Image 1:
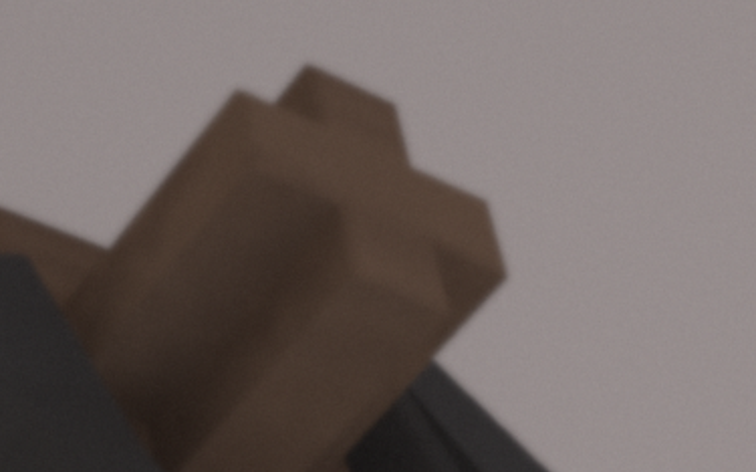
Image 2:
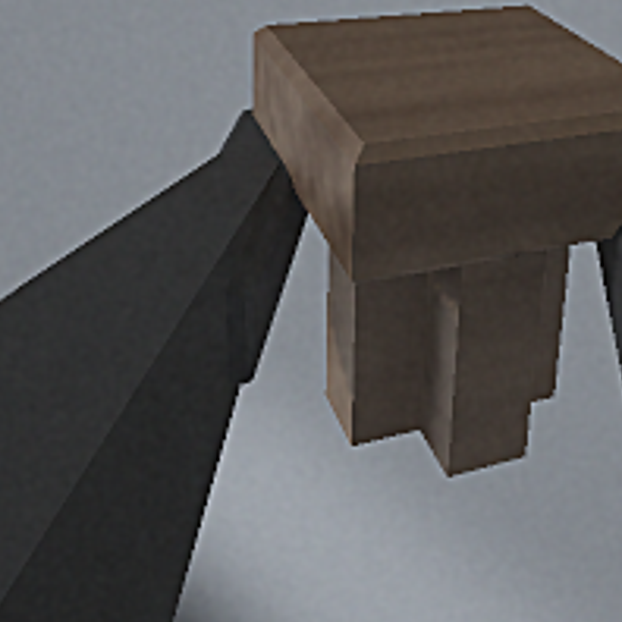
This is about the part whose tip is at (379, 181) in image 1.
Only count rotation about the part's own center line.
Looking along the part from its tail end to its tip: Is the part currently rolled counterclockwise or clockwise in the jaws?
Counterclockwise

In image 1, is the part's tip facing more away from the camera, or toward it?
Toward

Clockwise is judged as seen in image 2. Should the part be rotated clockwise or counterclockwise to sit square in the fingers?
Clockwise

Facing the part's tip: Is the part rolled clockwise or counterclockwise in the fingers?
Clockwise

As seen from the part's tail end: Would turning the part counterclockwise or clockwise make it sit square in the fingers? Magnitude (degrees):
25° clockwise
